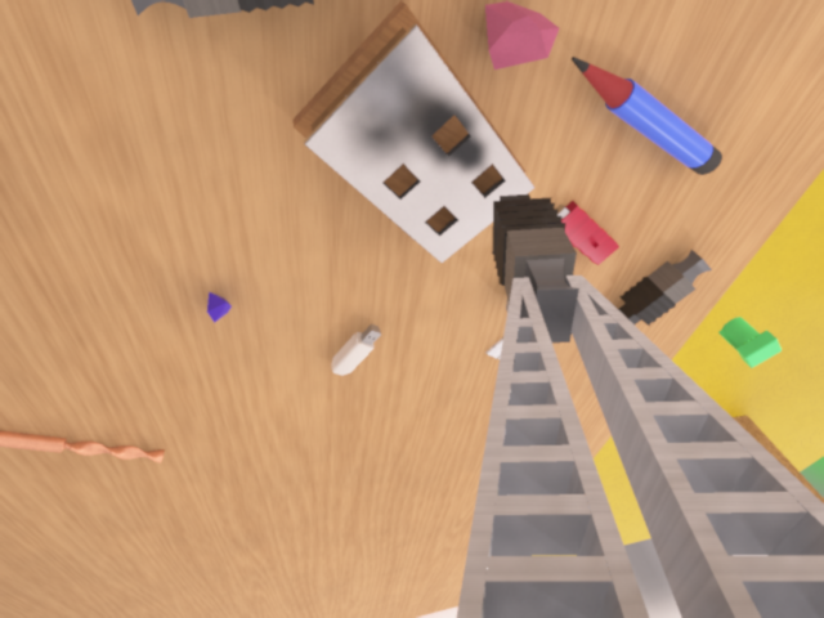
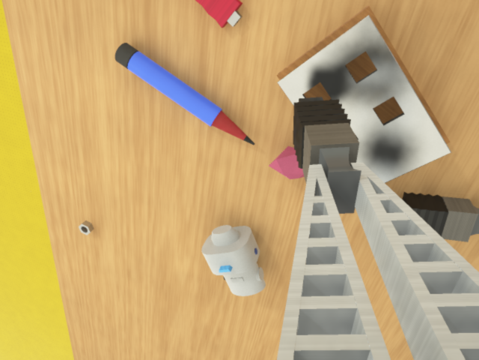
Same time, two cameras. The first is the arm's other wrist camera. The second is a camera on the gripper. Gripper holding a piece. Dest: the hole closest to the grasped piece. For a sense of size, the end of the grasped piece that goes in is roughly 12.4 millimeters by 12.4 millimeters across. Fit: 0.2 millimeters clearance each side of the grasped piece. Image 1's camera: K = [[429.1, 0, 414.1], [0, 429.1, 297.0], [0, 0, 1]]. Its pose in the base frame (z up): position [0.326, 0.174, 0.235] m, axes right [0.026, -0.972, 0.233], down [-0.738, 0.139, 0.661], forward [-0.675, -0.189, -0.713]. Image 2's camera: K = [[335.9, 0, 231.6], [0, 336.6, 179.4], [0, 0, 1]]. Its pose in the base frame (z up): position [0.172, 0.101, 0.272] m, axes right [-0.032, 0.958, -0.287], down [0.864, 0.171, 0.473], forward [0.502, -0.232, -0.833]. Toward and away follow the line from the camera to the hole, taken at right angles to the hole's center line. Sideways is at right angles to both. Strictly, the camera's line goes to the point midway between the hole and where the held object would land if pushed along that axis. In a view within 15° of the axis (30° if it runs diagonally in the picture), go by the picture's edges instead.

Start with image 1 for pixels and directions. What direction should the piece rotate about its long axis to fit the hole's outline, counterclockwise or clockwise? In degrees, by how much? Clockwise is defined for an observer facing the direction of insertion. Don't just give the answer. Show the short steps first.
Across its tip, its midline runs from (499, 208) to (527, 206)
Matched to the hole, that would run from (501, 215) to (524, 199)
So it's rolled about 36° clockwise
So: 36° counterclockwise
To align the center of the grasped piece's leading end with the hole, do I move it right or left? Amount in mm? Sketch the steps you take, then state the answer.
Tip at (513, 207), hole at (488, 181)
Gap along the axis ≈ 24.3 mm
Pushed straight in, it lands at (493, 181)
Its miss has a component of 3.4 px right
Scale that way ≈ 2.2 px/mm
Offset = 3.4 / 2.2 = 1.5 mm
So: 1.5 mm left
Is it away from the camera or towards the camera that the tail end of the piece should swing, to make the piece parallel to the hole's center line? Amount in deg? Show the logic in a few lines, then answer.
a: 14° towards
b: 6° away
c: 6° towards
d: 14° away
Tip at (513, 207)
50 mm back along its center line: (536, 269)
If it were straight, that would be at (569, 280)
The difference has a component of 23.3 px towards the camera
At about 1.86 px/mm, that's 23.3 / 1.86 = 12.5 mm
Its tail end leans asin(12.5 / 50) = 14° that way, so its tip points away from the camera
So: d
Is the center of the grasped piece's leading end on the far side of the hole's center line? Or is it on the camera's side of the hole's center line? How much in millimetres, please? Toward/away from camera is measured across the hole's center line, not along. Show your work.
Image 1: tip at (513, 207), hole at (488, 181)
Image 2: tip at (309, 107), hole at (316, 97)
Let g be the gap along the axis, d the offset away from image 1's camera, and s the offset to the right in image 1
s ≈ 1.5 mm
In image 1 it looks 15.6 mm out along the axis: 0.58 g + 0.81 d - 0.01 s = 15.6
In image 2 it looks 6.5 mm out along the axis: 0.27 g - 0.66 d + 0.7 s = 6.5
Solving: g = 24.5 mm, d = 1.8 mm
So: 1.8 mm to the far side
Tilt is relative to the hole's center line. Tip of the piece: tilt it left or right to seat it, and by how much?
Left by 7°
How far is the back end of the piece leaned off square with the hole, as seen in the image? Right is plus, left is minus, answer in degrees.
-7°
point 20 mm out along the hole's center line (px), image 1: (504, 202)
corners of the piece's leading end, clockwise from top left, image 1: (500, 195), (527, 194), (526, 219), (499, 221)
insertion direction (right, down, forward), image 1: [-0.23, -0.66, 0.71]
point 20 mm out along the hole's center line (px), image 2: (314, 106)
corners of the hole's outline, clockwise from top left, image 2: (302, 94), (320, 82), (331, 99), (313, 111)
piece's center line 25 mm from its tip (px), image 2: (317, 129)
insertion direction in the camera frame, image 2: [0.29, -0.47, 0.83]
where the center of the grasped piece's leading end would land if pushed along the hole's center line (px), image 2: (313, 96)
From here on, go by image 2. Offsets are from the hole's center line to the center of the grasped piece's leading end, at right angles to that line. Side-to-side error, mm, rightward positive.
-2.3 mm
